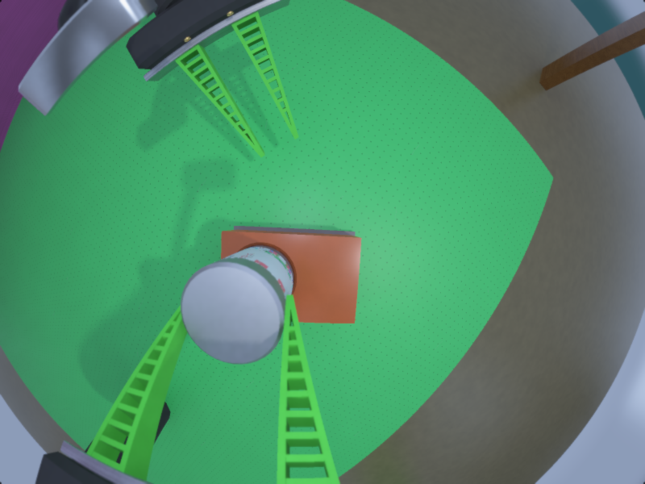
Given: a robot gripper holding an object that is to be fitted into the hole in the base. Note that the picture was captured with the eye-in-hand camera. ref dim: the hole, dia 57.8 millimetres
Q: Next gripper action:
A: It's lined up and straight, so push it straight in.
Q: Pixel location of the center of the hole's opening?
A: (261, 277)
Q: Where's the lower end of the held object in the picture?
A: (261, 278)
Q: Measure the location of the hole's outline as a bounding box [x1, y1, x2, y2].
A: [230, 244, 294, 309]
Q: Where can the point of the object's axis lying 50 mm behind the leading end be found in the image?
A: (248, 293)
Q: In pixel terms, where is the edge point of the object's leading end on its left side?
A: (232, 277)
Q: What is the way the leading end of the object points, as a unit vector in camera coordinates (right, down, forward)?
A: [-0.06, -0.07, 1.00]
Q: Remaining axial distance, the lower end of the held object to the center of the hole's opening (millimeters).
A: Can't tell exactly at this size: about 0 to 15 mm. A closer look would help.
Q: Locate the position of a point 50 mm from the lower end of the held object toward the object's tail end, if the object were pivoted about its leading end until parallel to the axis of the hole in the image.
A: (248, 293)
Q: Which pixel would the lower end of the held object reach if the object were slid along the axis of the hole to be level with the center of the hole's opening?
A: (261, 277)
